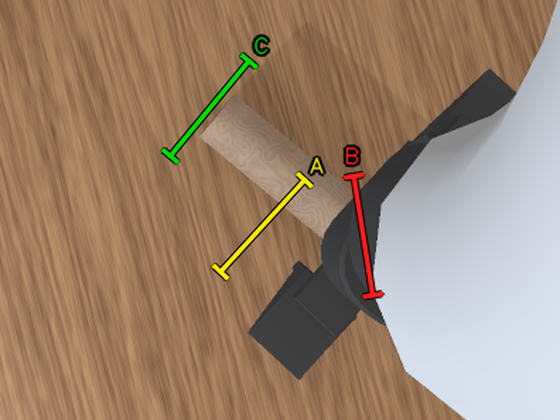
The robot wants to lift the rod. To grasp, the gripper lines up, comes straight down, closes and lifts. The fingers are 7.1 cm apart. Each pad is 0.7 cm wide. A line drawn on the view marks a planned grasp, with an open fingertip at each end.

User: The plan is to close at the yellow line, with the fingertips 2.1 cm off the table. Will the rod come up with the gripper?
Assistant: No.
